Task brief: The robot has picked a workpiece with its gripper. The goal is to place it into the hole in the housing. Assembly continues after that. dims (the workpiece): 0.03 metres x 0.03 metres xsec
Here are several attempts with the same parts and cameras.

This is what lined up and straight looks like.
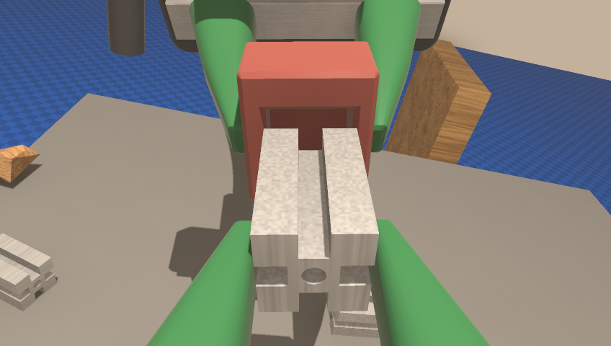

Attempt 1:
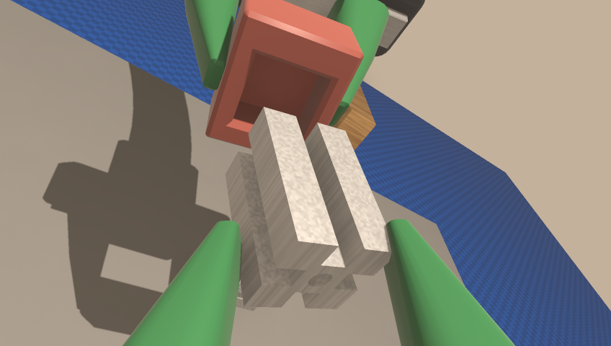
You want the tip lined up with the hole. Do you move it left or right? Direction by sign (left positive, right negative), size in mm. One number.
0
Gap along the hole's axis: 33 mm

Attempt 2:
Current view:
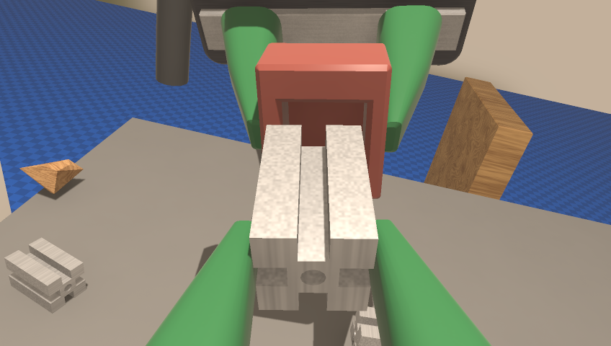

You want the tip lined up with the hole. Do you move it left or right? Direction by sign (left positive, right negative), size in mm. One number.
-3
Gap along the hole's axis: 15 mm

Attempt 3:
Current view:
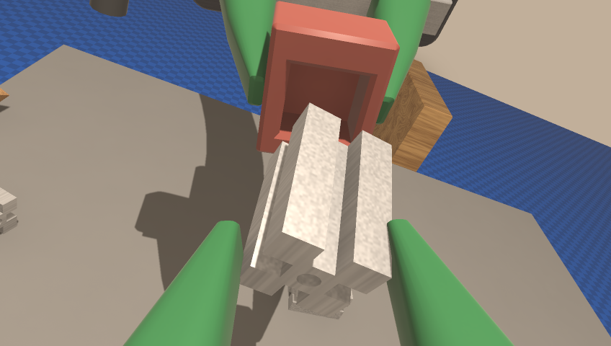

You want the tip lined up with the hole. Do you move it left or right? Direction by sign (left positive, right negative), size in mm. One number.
0
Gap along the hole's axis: 31 mm

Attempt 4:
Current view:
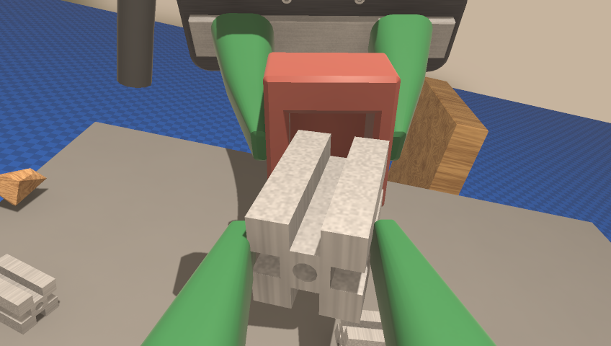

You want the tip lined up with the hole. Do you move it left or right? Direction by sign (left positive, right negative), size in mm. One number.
3
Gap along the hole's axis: 13 mm

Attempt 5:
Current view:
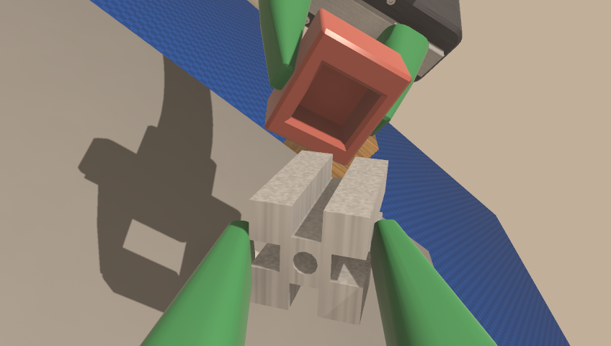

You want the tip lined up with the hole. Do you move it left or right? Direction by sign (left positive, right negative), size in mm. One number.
-2
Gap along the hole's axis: 58 mm

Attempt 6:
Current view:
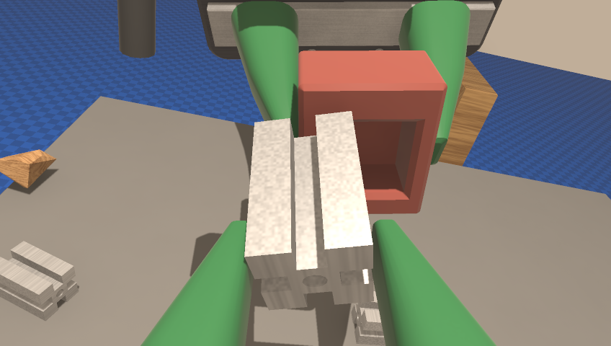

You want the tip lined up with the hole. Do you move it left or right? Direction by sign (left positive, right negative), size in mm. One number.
-19
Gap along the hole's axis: 3 mm

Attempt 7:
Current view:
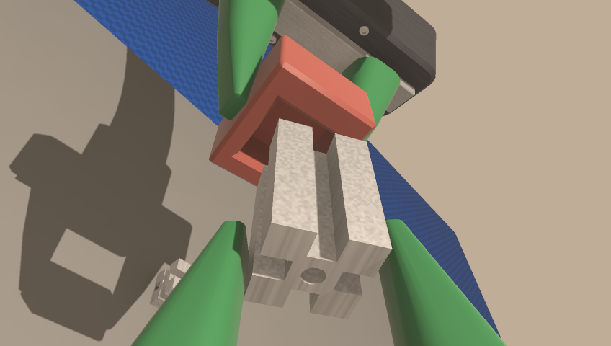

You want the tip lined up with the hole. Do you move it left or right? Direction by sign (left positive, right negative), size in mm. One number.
8
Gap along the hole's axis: 27 mm
